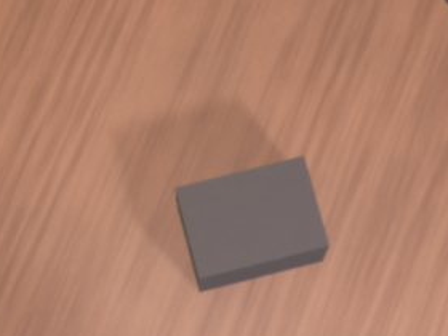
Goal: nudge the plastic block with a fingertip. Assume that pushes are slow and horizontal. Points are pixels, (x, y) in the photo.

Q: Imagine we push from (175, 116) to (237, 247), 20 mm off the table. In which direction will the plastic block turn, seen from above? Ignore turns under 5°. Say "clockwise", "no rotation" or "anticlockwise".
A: anticlockwise
